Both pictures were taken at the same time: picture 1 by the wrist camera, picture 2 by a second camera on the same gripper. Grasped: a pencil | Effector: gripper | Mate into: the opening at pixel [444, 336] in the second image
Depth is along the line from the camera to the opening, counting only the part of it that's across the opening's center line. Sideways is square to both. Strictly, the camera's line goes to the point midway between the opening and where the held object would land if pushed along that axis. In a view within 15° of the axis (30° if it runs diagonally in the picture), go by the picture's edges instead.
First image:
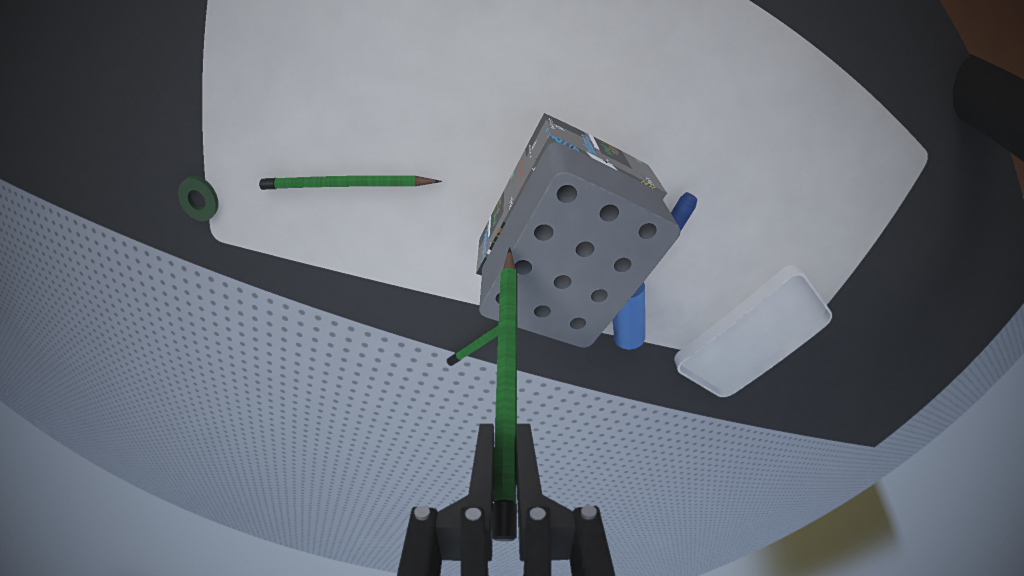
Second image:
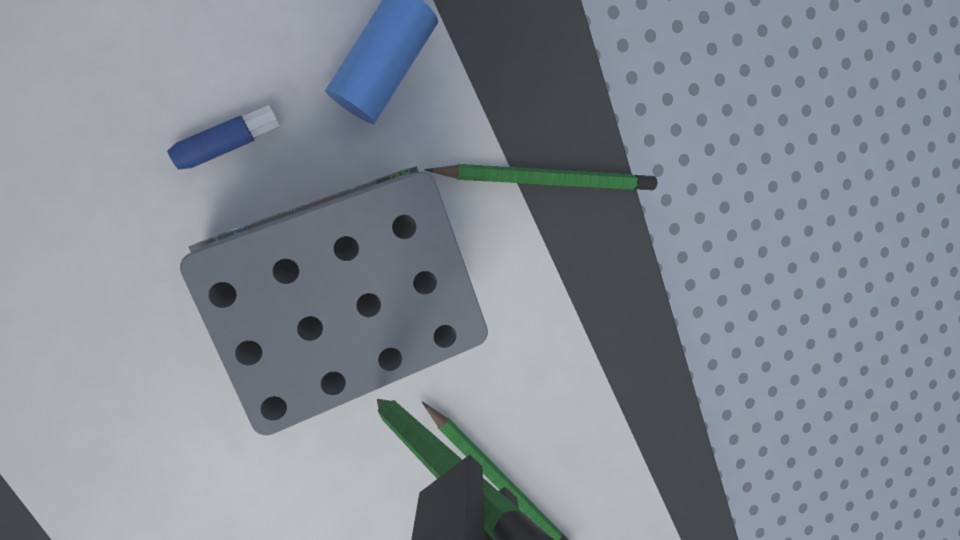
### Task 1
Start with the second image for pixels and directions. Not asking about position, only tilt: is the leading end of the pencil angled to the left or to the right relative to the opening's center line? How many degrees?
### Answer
9° left
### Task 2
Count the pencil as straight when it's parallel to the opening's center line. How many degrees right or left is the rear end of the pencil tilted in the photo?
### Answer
9° right.
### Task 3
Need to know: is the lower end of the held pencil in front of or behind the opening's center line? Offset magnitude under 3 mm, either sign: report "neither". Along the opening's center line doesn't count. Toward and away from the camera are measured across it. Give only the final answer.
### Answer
Behind
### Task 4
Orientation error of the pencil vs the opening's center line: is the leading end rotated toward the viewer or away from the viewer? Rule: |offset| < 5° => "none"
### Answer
none
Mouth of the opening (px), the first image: (504, 298)
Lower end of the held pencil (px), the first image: (509, 248)
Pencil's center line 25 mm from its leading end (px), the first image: (508, 282)
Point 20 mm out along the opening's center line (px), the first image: (504, 321)
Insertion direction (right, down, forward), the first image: [-0.01, -0.64, 0.77]
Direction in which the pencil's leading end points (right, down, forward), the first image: [0.01, -0.75, 0.66]
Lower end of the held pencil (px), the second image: (377, 399)
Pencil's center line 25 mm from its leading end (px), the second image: (392, 413)
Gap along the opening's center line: 4 mm
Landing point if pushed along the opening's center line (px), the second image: (376, 397)
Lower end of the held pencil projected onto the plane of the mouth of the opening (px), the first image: (509, 244)
